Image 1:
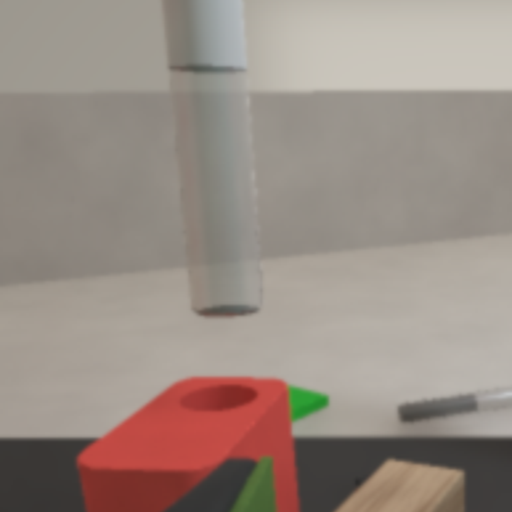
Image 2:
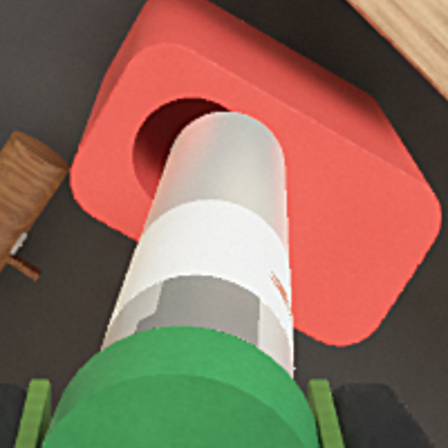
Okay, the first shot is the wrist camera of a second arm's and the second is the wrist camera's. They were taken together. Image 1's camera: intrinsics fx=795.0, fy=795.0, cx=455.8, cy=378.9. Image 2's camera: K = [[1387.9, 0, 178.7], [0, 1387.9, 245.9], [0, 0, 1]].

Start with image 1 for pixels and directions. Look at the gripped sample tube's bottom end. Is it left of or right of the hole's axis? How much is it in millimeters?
4.7 mm right
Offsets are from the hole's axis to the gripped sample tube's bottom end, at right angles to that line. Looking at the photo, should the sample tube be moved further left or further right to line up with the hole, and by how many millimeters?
Further left, 4.7 mm
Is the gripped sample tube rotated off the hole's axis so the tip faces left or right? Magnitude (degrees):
1.4° left
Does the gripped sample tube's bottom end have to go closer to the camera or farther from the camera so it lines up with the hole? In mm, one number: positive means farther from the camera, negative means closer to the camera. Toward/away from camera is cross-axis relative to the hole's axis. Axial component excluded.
5.0
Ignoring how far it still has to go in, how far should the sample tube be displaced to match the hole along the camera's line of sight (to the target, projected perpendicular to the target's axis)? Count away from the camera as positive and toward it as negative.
+5.0 mm
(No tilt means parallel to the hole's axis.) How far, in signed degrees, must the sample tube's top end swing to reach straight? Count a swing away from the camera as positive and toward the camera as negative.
-3.1°
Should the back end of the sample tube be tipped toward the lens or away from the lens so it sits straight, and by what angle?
Toward the lens, 3.1°
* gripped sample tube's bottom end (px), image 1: (228, 310)
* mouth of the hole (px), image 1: (219, 397)
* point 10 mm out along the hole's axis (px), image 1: (215, 362)
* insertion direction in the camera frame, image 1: [0.01, 0.94, 0.33]
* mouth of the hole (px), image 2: (192, 156)
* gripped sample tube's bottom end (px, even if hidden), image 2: (226, 168)
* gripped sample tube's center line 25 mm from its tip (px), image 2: (220, 207)
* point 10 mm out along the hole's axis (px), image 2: (191, 170)
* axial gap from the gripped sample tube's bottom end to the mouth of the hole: 25.0 mm
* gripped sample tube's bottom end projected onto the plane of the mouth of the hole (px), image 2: (223, 132)
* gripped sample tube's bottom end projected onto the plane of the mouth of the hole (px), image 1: (238, 401)
